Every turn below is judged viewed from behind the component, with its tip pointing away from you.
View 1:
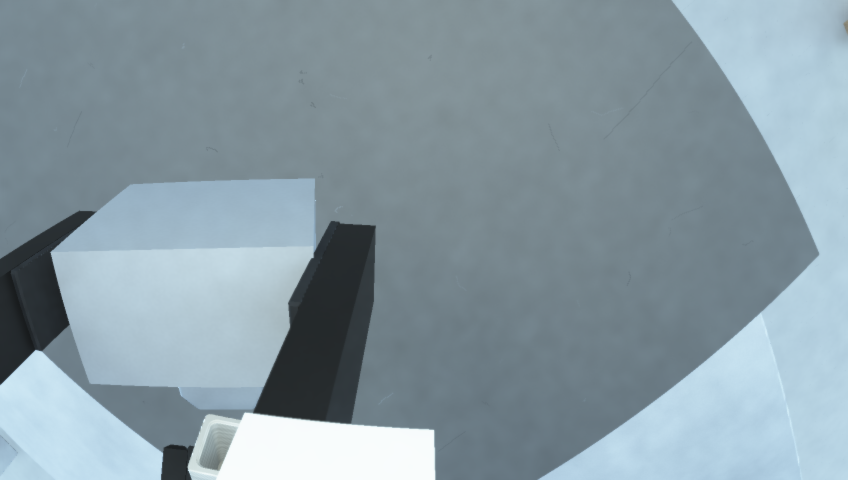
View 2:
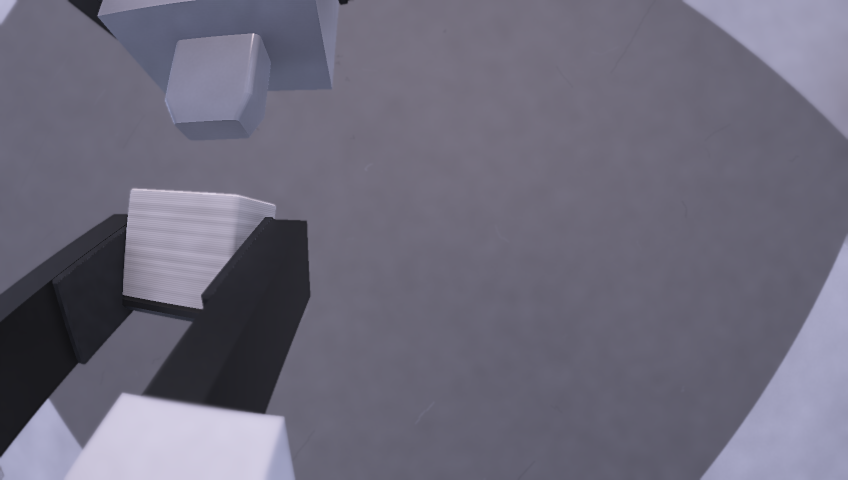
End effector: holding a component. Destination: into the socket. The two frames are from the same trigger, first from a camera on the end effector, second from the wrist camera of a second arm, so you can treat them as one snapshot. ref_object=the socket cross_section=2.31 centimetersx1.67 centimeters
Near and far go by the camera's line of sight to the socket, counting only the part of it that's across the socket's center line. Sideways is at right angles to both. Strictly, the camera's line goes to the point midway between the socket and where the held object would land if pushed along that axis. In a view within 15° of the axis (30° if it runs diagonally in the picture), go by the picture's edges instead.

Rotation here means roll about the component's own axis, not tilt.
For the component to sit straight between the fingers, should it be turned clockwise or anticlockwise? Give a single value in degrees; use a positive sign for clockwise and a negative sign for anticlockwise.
+12

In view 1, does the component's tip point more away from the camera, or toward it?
Away
